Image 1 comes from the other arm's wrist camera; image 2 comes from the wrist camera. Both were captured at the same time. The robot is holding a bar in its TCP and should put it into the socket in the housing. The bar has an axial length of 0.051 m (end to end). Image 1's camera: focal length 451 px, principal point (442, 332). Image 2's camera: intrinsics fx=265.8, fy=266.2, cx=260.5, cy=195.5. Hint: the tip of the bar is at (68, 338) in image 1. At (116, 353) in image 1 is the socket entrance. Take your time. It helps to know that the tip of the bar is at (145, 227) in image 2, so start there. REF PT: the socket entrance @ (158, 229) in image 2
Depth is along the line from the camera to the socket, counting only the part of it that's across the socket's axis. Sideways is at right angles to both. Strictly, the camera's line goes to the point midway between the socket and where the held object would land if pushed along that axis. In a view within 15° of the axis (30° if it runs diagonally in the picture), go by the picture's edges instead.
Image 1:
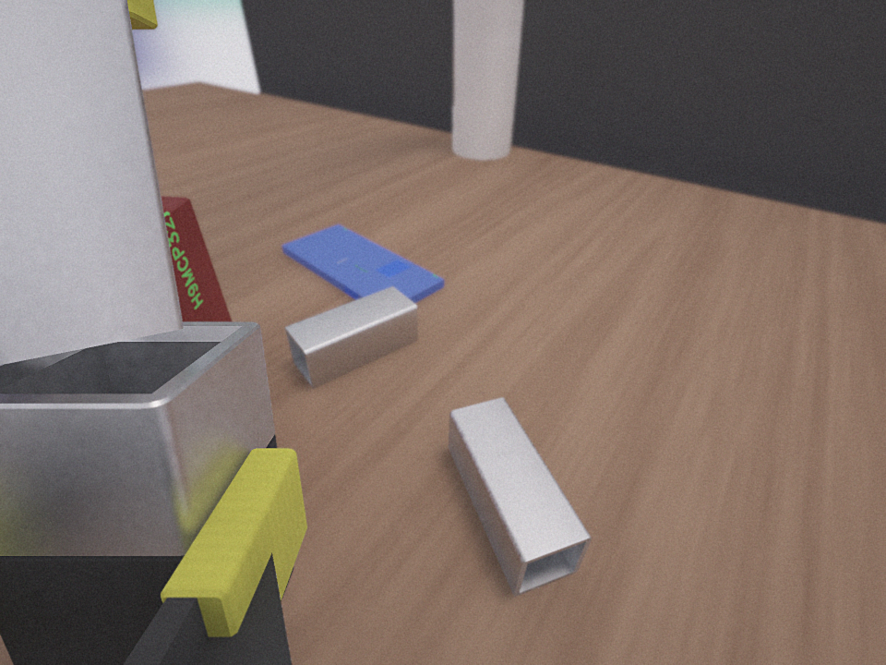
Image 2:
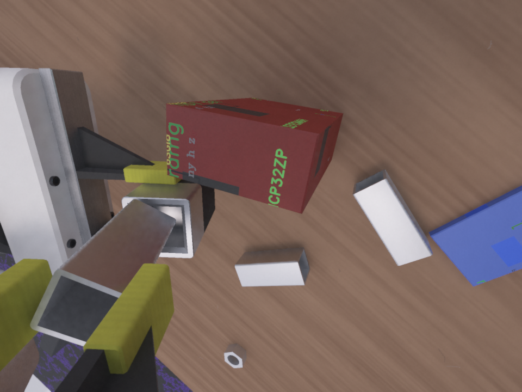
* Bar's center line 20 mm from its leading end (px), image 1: (31, 176)
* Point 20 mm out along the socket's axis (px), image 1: (79, 206)
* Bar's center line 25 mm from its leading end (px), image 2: (123, 258)
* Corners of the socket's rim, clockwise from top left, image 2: (132, 207), (179, 209), (183, 249), (139, 248)
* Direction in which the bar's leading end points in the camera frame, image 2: [-0.10, -0.32, 0.94]
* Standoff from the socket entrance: 3.7 mm
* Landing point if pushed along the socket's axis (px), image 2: (149, 223)
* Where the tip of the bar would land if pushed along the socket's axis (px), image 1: (75, 364)
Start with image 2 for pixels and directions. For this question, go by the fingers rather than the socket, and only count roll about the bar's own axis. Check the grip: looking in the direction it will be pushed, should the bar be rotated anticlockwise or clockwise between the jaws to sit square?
It should be rotated anticlockwise between the jaws.
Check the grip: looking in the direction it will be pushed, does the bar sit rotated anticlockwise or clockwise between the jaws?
It sits rotated clockwise between the jaws.
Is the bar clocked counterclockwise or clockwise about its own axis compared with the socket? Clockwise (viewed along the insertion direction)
Clockwise
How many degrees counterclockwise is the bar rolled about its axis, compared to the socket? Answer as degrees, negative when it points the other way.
-31
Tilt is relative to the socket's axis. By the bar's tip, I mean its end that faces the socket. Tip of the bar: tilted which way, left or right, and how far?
4° to the left
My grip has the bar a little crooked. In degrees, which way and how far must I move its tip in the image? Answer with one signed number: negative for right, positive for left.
-4°
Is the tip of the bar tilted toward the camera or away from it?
away
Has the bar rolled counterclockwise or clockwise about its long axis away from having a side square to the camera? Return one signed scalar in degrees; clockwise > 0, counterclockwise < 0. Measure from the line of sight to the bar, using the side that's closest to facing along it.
-6
